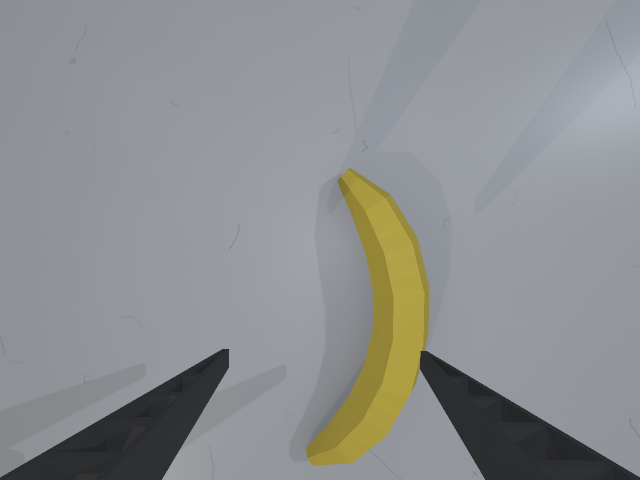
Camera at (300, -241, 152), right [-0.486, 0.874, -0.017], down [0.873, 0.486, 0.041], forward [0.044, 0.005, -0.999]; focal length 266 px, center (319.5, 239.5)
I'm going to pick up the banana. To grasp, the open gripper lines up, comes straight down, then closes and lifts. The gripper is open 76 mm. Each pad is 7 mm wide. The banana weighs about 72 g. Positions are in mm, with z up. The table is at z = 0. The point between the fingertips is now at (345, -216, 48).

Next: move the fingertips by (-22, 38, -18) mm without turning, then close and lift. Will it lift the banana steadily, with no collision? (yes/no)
no
